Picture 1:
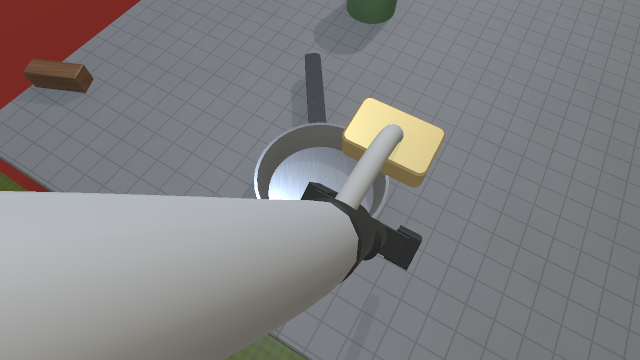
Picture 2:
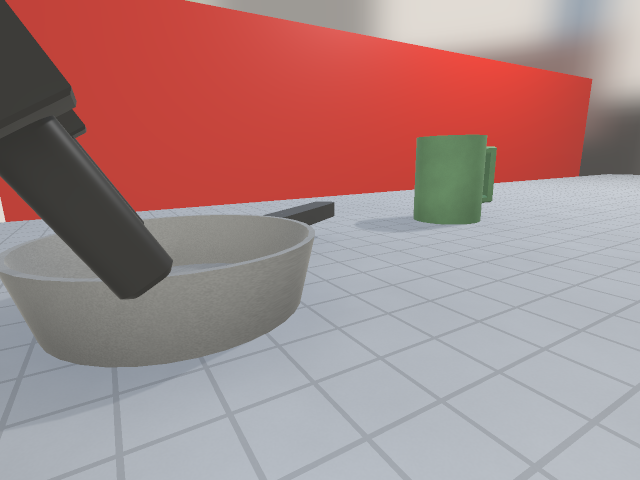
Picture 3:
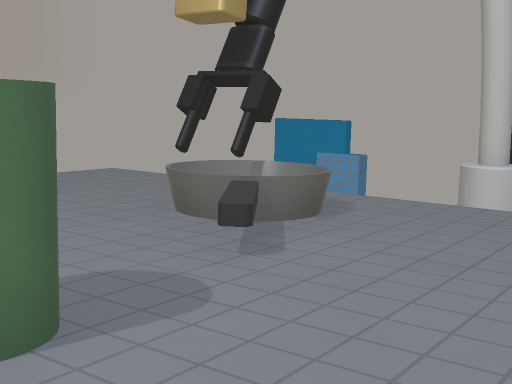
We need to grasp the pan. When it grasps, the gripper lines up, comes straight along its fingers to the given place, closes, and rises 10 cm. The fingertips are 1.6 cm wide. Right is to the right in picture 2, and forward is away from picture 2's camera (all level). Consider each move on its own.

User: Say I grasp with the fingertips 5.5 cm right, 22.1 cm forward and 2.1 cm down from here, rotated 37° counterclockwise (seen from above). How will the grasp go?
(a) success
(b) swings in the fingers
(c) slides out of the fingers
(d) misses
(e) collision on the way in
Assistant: b

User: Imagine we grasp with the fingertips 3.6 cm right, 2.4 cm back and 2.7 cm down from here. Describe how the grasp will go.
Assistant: A finger hits the pan on the way in.
